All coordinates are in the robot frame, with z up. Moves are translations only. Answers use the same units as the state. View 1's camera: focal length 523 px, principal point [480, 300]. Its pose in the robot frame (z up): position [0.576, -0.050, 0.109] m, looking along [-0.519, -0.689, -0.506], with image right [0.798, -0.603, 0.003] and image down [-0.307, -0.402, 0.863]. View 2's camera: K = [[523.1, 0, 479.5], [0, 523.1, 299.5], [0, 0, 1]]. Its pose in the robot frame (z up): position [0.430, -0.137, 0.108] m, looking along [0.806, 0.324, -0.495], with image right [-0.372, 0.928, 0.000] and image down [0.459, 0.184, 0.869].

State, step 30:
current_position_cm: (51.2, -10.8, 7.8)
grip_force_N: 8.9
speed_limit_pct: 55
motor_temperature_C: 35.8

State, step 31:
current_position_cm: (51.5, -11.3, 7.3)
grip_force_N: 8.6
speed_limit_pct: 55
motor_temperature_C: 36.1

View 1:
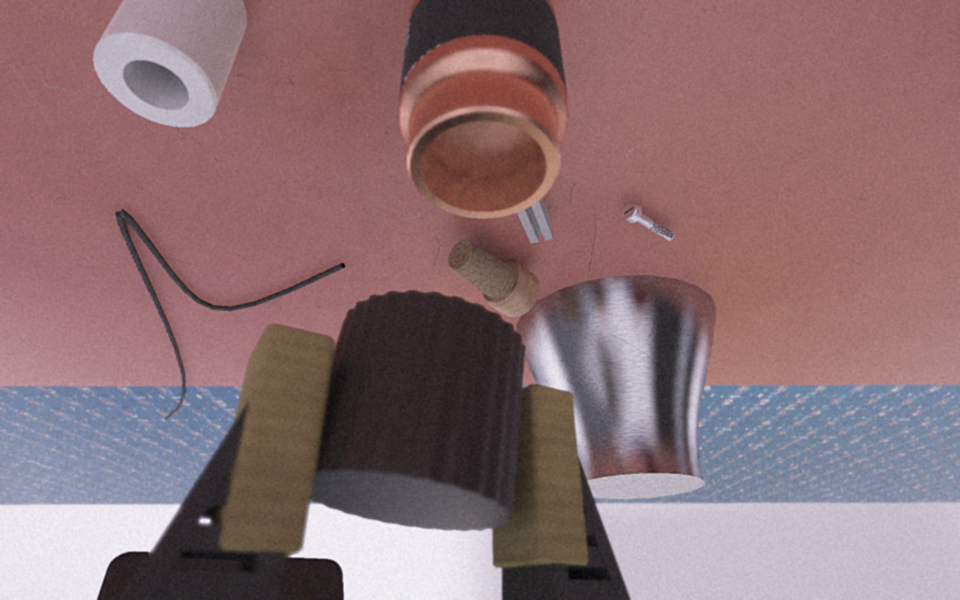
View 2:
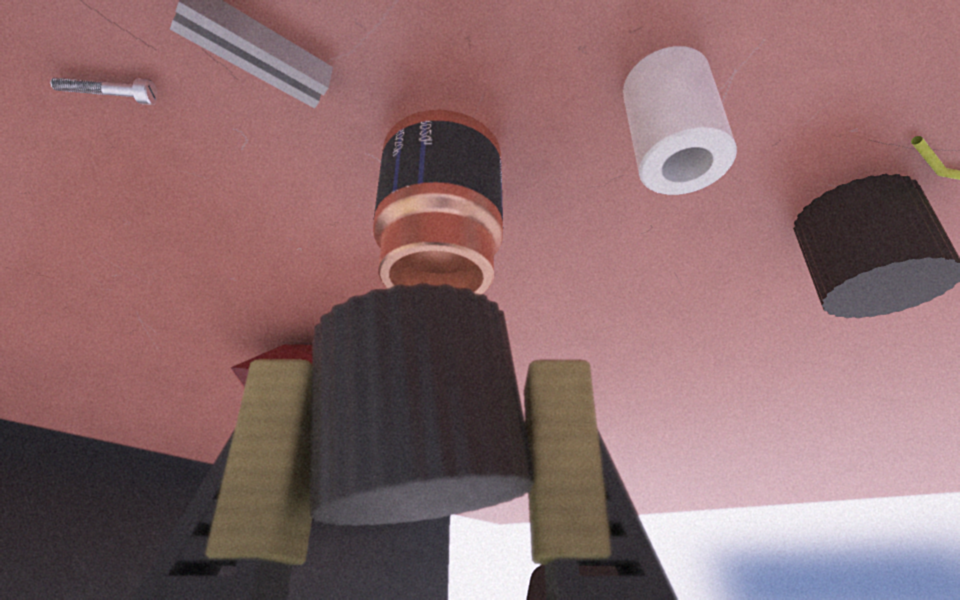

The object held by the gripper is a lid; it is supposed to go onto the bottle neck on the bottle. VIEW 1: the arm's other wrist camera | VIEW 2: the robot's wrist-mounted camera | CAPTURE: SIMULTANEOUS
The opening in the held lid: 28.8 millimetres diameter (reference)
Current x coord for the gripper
51.5 cm

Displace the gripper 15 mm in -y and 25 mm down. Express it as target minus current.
(0.0, -1.5, -2.5)

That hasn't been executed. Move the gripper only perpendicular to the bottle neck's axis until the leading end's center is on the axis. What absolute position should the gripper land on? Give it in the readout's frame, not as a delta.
(53.4, -10.3, 7.3)

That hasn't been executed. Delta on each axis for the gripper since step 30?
(0.3, -0.5, -0.5)
